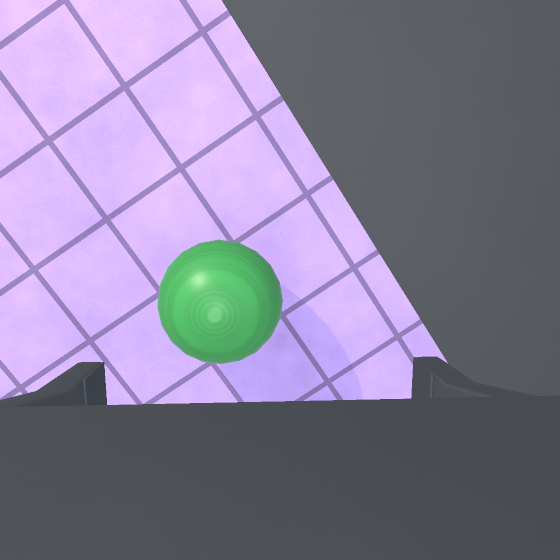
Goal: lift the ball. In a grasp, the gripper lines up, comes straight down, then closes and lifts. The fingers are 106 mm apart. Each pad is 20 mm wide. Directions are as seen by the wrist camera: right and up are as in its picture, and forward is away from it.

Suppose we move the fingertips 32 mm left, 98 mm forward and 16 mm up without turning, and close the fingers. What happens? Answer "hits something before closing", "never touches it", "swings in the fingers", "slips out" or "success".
success
